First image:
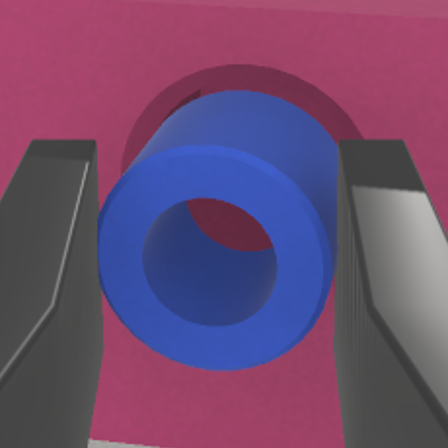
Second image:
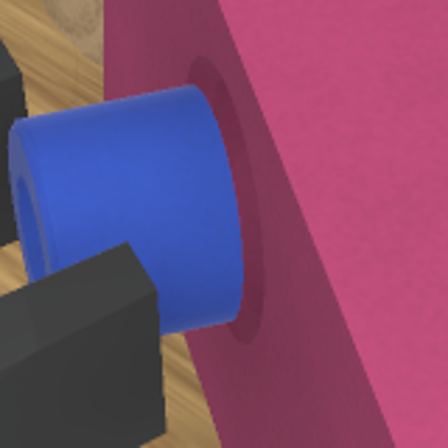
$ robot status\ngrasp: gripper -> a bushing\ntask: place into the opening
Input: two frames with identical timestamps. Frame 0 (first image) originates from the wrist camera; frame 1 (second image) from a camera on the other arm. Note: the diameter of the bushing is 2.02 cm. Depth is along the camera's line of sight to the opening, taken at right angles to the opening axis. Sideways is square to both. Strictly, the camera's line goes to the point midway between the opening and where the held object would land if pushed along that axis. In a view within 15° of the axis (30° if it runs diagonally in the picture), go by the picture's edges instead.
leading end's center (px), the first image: [245, 194]
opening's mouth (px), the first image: [247, 190]
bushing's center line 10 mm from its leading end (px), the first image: [222, 236]
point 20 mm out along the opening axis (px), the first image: [200, 279]
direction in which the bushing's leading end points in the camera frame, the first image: [0.19, -0.24, 0.95]
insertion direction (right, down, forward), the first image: [0.19, -0.24, 0.95]
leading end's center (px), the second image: [209, 205]
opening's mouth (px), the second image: [221, 203]
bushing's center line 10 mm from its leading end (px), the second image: [95, 228]
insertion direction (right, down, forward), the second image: [0.98, -0.21, 0.07]
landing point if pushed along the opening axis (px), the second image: [221, 202]
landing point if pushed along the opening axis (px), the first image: [247, 190]
